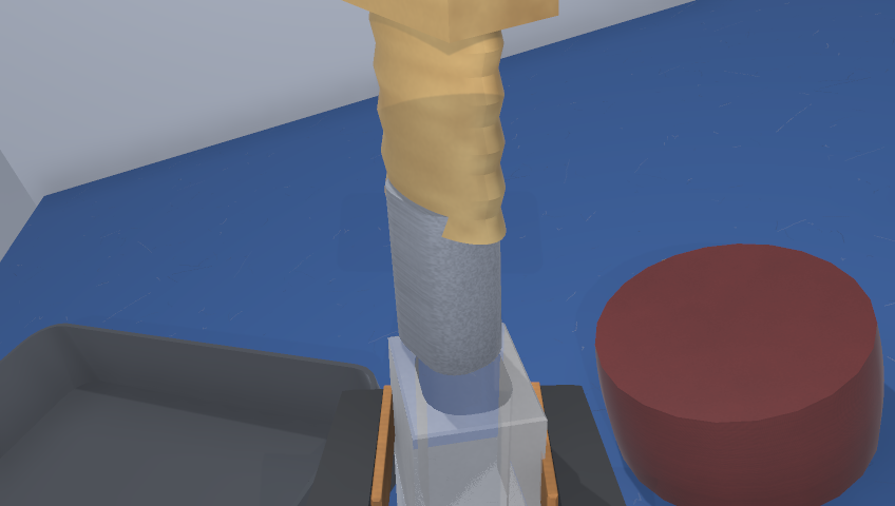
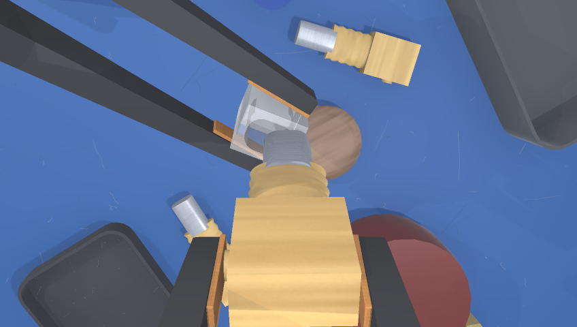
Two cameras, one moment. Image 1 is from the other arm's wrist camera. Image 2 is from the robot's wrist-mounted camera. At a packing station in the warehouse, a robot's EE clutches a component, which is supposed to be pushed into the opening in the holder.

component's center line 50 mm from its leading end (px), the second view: (290, 217)
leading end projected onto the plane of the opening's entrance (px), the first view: (449, 346)

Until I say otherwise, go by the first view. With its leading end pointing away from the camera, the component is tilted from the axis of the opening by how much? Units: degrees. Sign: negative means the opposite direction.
0

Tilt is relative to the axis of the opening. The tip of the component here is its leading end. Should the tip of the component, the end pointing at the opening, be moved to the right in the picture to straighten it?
No

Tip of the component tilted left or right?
Right
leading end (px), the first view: (449, 342)
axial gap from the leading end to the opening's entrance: 1 mm

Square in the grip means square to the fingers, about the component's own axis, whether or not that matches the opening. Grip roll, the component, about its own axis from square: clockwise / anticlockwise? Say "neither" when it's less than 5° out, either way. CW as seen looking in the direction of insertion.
neither
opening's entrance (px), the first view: (462, 374)

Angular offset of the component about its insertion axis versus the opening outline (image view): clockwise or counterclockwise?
counterclockwise

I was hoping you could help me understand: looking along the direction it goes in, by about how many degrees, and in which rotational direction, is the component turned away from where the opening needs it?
23° counterclockwise

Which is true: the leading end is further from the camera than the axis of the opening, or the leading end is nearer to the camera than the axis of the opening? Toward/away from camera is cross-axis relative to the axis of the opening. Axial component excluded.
further

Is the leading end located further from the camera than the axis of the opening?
yes
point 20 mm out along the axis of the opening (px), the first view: (462, 258)
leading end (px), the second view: (286, 145)
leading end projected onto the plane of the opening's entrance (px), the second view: (286, 144)
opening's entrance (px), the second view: (268, 138)
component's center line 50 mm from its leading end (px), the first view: (432, 17)
